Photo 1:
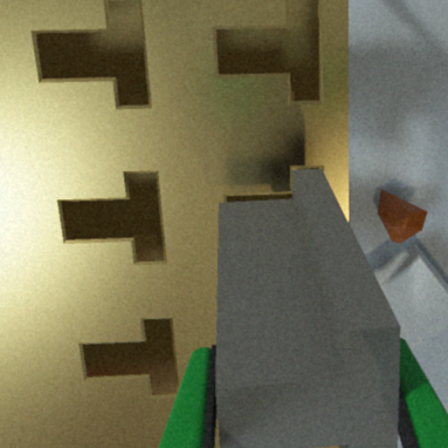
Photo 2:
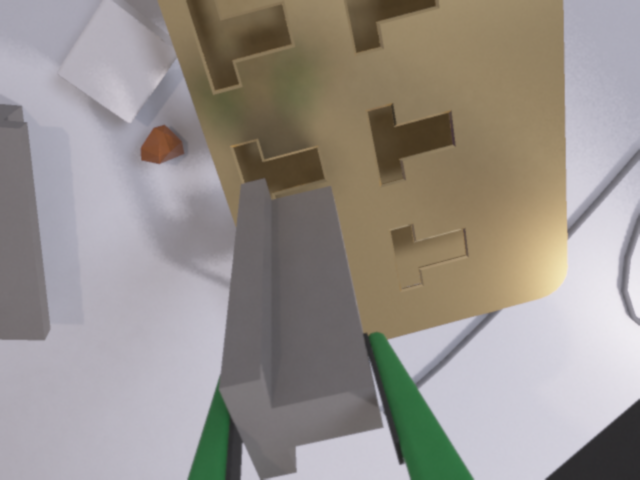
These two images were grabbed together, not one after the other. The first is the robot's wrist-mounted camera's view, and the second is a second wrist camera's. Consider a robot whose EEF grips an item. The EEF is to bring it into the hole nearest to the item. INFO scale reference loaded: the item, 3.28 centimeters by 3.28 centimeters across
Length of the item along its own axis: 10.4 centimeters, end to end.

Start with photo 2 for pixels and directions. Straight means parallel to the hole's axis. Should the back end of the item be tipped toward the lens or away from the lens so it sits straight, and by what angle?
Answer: Toward the lens, 3°

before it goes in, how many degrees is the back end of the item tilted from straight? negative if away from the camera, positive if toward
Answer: -3°

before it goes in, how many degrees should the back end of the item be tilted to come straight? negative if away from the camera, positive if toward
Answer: +3°

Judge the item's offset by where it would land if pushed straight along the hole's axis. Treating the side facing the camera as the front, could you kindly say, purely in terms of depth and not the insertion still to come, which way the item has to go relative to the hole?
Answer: Toward the front

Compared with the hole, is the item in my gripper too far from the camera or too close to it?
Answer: It's too far from the camera.

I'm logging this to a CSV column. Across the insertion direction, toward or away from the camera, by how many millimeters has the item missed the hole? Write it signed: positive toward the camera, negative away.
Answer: -7

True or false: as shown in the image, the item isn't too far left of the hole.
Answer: True

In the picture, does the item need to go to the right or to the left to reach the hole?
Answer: It needs to go to the left.

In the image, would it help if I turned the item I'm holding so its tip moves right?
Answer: No

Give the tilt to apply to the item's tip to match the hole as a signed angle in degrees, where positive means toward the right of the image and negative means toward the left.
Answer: -4°

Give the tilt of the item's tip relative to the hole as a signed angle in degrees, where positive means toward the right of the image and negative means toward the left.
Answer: +4°
